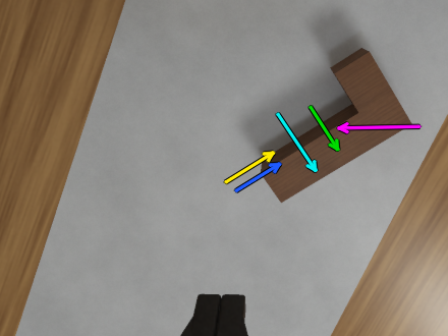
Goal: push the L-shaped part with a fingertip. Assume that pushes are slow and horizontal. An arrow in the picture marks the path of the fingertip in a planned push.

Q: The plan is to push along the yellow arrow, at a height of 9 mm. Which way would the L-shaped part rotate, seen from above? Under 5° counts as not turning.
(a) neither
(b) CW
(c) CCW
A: a
